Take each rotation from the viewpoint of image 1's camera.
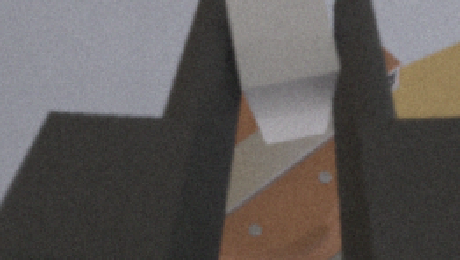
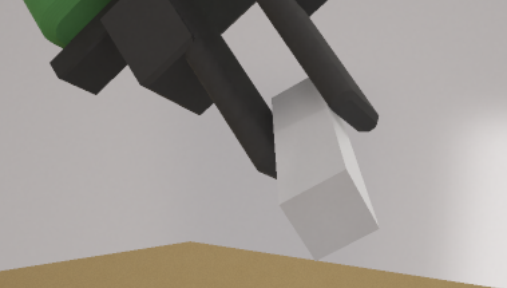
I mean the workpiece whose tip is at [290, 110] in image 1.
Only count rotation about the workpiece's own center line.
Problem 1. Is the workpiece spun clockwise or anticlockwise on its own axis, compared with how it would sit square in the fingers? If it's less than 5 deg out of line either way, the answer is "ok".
anticlockwise
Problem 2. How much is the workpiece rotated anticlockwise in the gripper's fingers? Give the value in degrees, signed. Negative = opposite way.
12
